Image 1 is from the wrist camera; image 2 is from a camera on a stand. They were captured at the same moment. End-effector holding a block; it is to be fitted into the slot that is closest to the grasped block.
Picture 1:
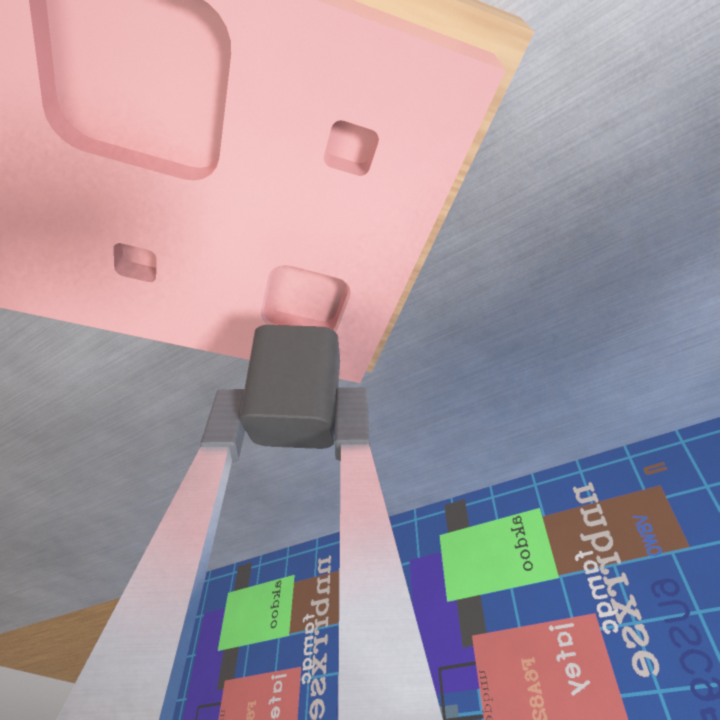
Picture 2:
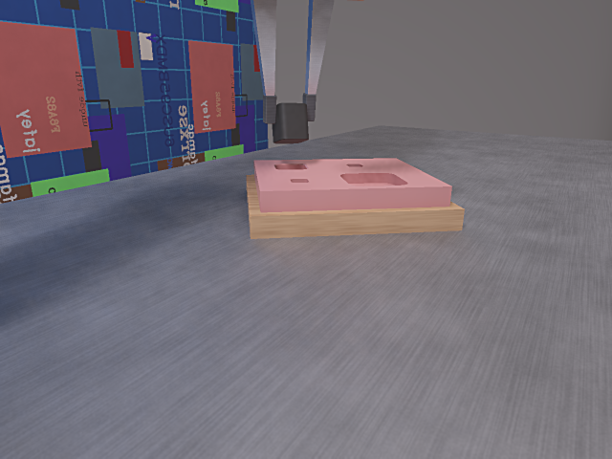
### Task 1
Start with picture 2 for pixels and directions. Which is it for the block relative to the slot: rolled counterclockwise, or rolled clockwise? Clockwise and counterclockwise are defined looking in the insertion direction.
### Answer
Counterclockwise

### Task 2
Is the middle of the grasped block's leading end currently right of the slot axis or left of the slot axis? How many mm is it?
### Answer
0 mm

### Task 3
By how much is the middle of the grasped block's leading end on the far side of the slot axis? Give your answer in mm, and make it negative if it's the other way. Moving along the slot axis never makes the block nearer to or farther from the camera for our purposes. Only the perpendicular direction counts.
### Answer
0

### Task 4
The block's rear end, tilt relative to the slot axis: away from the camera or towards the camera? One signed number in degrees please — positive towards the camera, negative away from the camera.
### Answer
-15.6

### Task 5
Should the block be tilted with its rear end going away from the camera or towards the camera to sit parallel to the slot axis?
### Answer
Towards

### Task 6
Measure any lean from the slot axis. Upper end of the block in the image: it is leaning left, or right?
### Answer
left

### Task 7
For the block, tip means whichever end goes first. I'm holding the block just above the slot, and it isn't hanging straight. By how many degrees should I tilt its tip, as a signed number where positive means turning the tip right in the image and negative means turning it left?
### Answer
-3.9°
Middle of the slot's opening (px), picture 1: [304, 303]
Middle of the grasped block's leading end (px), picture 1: [299, 346]
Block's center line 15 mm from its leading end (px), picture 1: [294, 390]
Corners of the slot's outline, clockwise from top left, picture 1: [274, 264], [351, 283], [331, 338], [260, 322]
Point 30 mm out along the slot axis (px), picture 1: [296, 368]
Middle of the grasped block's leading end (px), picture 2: [291, 141]
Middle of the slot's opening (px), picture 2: [291, 166]
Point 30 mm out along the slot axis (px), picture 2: [291, 129]
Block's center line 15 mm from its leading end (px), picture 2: [289, 122]
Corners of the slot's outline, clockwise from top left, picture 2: [274, 164], [304, 163], [308, 169], [277, 169]
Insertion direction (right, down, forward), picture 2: [-0.01, 0.95, 0.32]
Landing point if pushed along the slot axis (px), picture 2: [291, 166]
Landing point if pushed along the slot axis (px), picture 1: [304, 304]
